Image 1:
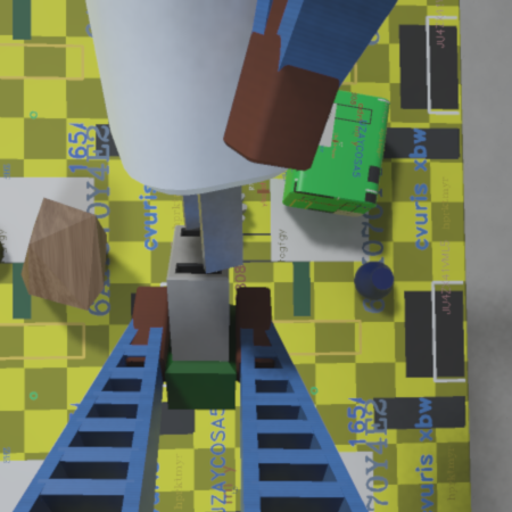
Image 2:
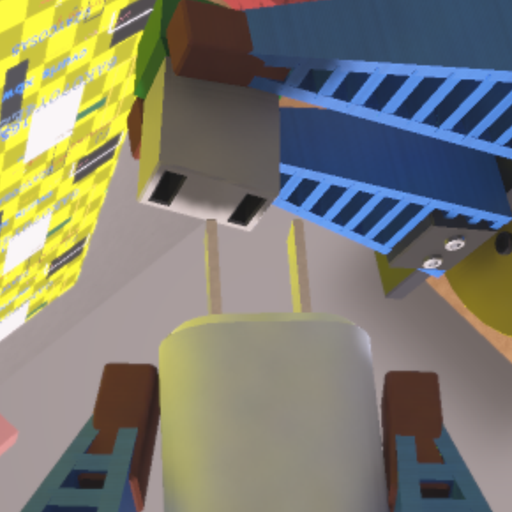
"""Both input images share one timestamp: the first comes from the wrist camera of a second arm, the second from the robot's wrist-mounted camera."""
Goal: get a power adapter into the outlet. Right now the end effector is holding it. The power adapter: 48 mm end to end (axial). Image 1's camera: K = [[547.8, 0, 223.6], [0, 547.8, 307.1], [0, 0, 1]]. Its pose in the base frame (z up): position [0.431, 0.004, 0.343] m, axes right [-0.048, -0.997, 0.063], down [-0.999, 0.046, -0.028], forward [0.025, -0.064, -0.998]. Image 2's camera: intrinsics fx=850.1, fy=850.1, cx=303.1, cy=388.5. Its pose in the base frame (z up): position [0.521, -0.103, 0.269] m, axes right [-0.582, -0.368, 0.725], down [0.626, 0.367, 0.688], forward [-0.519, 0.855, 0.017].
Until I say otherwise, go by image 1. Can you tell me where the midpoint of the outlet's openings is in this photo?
(200, 249)

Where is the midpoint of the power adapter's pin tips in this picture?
(212, 245)

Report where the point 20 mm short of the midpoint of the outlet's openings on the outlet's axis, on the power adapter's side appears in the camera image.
(197, 145)

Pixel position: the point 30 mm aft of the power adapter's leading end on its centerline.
(200, 66)

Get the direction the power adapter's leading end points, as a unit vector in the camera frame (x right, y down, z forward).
[0.04, 0.72, 0.69]

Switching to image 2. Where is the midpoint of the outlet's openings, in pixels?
(207, 200)

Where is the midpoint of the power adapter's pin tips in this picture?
(252, 228)

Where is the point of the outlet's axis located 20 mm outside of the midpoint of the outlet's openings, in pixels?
(203, 317)

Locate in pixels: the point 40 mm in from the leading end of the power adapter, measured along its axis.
(272, 491)

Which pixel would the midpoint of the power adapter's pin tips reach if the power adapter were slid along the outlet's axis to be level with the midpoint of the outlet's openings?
(253, 202)

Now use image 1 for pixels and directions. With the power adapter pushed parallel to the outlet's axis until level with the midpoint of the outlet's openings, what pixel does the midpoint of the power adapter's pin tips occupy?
(212, 268)

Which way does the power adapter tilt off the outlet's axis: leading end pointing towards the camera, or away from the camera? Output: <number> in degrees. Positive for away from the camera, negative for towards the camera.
+6

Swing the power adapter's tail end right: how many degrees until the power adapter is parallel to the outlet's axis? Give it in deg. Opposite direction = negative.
+3

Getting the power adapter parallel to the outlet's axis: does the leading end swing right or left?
left

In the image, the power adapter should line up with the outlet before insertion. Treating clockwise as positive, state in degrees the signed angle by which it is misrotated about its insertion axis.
-18°

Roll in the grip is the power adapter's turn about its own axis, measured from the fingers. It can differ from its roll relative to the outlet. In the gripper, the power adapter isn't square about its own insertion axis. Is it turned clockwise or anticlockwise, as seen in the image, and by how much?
clockwise, 9°

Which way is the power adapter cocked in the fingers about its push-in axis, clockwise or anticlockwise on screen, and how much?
clockwise, 9°

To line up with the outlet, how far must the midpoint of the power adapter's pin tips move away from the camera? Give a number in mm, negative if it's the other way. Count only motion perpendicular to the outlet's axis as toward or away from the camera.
+6.5

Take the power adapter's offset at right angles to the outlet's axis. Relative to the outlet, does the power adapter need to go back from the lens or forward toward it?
Back from the lens, 6.5 mm.
